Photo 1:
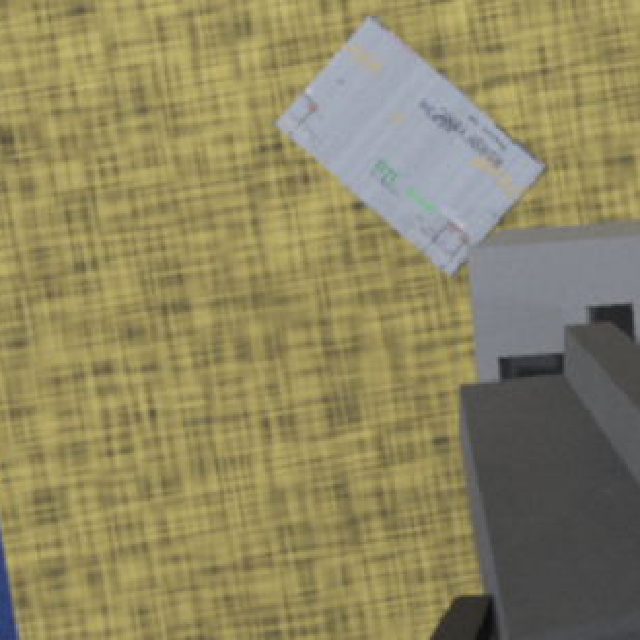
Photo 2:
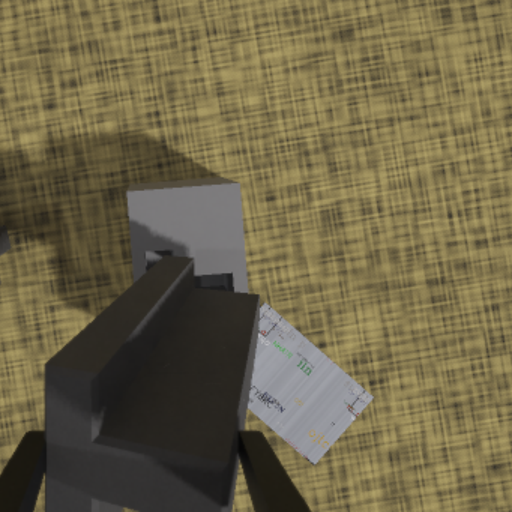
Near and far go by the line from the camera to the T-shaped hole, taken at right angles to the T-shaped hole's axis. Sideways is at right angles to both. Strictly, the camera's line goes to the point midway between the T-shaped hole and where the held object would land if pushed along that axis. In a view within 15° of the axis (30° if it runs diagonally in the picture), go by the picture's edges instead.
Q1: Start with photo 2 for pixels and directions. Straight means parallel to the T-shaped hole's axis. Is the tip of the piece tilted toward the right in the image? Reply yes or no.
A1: yes

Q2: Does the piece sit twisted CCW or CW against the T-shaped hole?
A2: It sits twisted 4° CW.

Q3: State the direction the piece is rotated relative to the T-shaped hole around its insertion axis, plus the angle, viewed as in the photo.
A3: clockwise, 4°

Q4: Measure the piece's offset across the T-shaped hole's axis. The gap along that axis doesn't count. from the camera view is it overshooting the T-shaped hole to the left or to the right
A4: to the right

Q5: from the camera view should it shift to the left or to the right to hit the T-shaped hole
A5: to the left
